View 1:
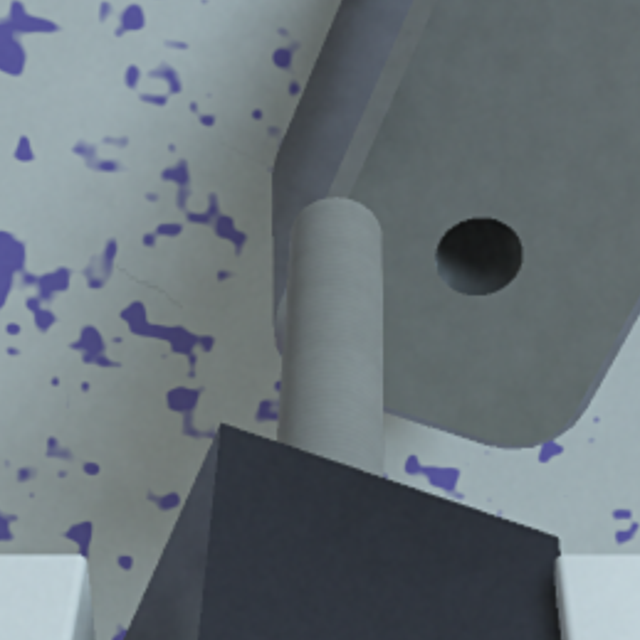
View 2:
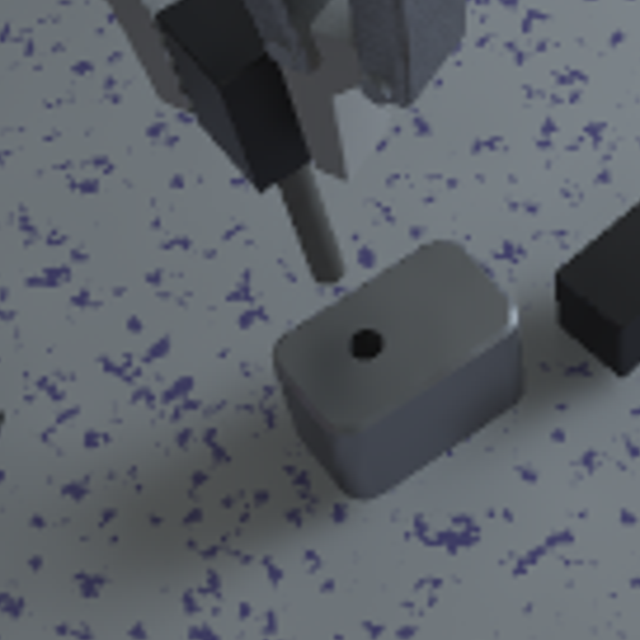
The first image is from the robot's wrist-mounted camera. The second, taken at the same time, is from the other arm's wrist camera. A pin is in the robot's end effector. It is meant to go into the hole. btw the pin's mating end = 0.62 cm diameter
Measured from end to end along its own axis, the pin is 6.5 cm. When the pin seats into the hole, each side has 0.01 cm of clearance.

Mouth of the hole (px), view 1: (479, 257)
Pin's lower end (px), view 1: (336, 238)
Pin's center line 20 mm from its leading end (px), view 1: (331, 402)
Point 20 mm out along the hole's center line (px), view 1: (506, 403)
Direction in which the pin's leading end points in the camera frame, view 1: [0.00, -0.61, 0.79]
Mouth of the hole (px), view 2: (366, 344)
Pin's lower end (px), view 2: (328, 270)
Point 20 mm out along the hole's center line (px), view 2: (350, 282)
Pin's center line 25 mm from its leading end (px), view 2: (297, 184)
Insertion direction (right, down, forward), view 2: [0.04, 0.45, 0.89]
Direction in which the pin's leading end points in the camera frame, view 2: [0.09, 0.45, 0.89]
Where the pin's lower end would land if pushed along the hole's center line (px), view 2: (335, 295)
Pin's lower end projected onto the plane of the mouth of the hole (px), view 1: (332, 185)

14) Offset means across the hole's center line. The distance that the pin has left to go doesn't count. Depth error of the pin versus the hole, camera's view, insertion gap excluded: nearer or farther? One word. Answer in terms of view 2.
farther

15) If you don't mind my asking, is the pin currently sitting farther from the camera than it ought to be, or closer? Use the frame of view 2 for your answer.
farther

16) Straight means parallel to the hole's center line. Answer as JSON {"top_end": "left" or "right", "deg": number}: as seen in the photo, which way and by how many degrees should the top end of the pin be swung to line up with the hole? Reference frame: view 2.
{"top_end": "right", "deg": 3}

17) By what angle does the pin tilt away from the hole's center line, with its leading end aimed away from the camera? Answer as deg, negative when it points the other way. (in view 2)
-1

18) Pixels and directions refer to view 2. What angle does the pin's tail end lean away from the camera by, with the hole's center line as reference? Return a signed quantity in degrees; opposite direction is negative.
1

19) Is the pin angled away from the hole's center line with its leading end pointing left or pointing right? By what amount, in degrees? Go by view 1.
Right, 3°

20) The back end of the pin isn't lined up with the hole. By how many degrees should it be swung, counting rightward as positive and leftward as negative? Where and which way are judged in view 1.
+3°

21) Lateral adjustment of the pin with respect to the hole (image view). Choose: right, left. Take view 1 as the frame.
Right

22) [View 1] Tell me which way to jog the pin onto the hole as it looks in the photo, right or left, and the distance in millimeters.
Right, 10 millimeters
